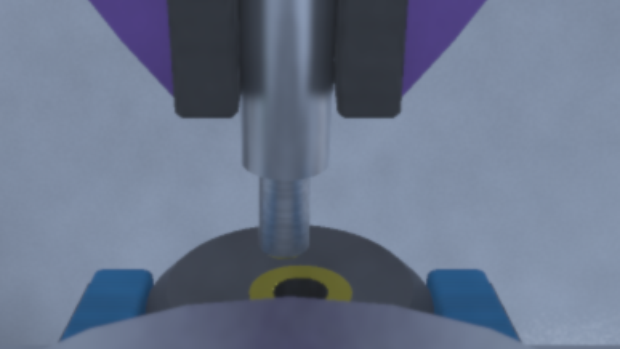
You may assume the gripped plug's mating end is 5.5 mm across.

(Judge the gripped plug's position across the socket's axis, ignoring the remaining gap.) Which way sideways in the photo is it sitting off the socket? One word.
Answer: left
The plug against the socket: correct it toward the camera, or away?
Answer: toward the camera
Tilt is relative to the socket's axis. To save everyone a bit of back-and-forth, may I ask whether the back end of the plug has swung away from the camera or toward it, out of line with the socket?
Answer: Toward
